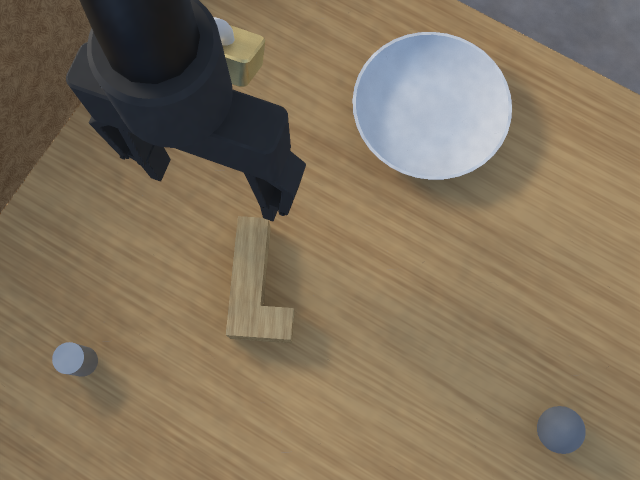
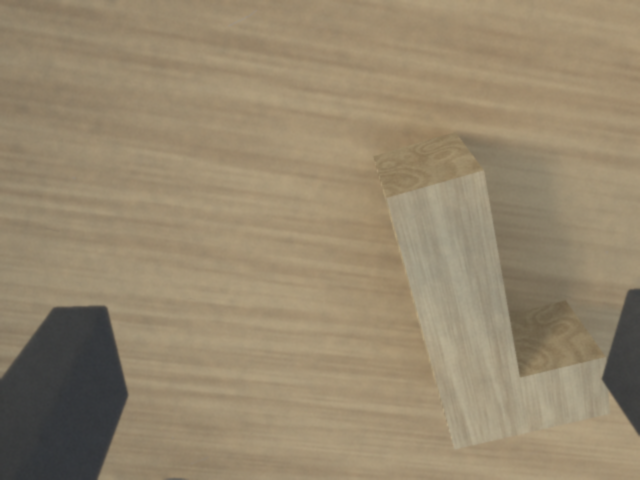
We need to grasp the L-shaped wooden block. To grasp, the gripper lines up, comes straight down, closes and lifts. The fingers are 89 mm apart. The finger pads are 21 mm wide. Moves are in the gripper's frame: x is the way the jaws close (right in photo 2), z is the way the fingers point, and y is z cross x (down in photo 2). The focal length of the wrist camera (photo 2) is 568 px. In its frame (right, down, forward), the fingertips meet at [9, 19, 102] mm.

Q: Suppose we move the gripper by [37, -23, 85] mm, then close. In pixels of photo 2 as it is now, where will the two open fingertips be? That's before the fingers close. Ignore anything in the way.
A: [314, 95] and [616, 88]

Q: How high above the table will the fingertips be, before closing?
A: 13 mm

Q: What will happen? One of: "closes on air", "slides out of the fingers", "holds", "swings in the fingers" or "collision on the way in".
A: closes on air
